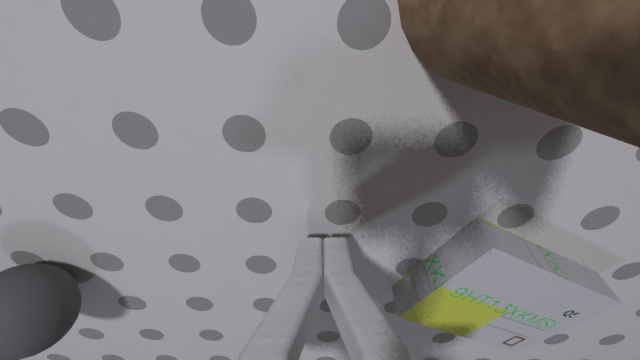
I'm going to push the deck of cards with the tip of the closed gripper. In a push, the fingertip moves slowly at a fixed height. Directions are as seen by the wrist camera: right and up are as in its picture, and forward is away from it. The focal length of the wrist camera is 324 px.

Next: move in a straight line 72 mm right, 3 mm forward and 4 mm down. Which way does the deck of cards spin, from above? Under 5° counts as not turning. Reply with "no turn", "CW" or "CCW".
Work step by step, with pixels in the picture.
The push goes from [323, 251] to [491, 258].
In the picture, it goes mostly right.
The center of mass is at [499, 294].
The push's line passes above the center of mass.
Pushing right, above the center of mass, turns it clockwise.
Answer: CW

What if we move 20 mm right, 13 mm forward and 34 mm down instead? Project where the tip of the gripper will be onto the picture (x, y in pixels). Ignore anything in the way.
[366, 319]
